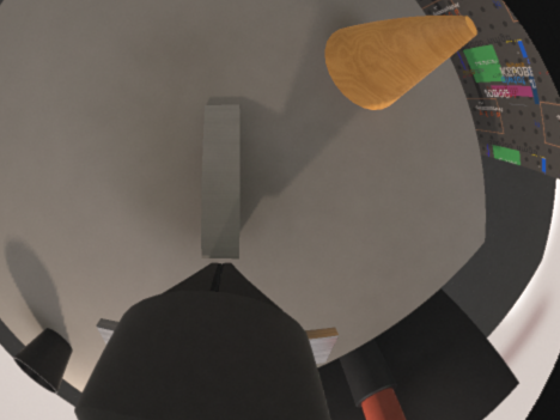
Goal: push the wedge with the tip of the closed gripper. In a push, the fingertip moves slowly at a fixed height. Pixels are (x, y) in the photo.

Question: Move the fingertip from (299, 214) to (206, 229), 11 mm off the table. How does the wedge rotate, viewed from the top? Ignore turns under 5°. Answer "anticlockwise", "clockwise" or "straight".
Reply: clockwise

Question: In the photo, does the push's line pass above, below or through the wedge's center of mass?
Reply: Below it

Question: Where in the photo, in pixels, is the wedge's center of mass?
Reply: (222, 194)

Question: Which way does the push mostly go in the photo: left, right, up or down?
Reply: left
